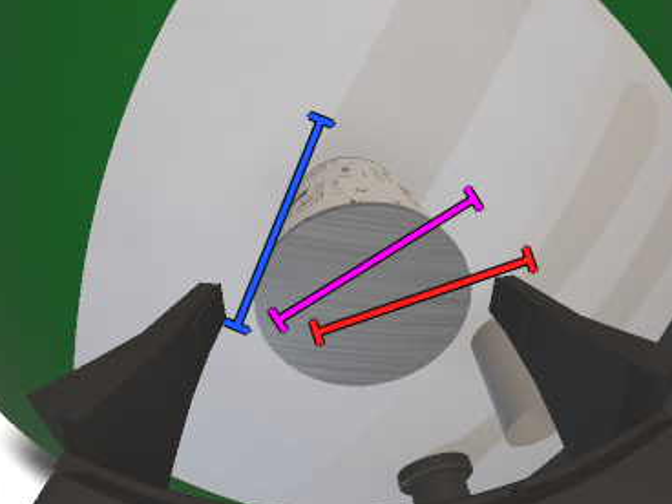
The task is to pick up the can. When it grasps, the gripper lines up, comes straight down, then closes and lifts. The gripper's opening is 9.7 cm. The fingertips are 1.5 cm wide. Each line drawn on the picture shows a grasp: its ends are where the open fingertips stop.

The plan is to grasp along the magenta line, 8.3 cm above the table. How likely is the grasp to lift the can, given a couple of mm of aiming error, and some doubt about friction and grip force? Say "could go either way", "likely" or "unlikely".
likely
